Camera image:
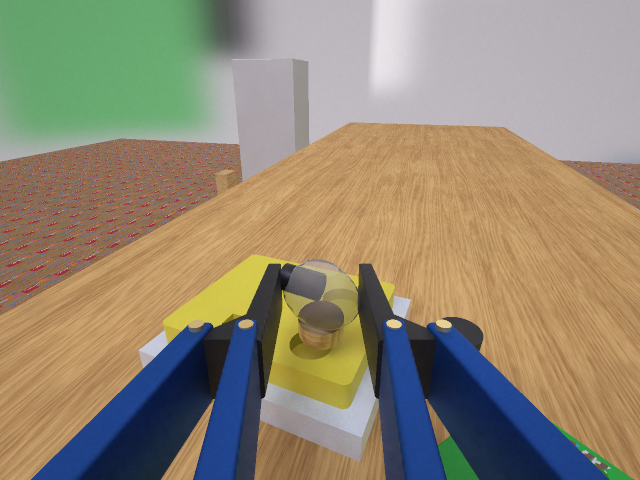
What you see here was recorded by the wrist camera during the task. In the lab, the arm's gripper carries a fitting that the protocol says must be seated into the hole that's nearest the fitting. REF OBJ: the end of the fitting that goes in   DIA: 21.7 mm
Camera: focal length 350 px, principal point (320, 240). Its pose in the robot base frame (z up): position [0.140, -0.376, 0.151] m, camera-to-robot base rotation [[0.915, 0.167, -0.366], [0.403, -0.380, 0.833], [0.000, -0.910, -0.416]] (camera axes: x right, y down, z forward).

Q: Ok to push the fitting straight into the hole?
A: No. Swing the fitting's top 11 degrees away from the camera, pivoting on its tip. Move the fitting 4.9 mm left and 1.6 mm away from the camera. Then guide it straight in.

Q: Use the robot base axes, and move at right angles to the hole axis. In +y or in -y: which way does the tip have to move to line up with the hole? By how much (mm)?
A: 0.6 mm -y

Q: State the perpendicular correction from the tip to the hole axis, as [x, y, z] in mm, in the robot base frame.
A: [-5.2, -0.6, 0.0]

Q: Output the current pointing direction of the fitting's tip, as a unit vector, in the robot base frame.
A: [-0.07, 0.17, -0.98]

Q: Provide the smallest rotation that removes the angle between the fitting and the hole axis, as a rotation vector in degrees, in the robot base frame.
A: [-10, -4, 0]
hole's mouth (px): (311, 343)
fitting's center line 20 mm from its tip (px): (321, 303)
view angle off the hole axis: 49 degrees
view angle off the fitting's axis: 40 degrees
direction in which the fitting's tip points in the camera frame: [0.00, 0.82, 0.58]
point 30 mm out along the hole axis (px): (310, 293)
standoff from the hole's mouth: 8.4 mm
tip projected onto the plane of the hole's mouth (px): (321, 346)
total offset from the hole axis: 5.2 mm
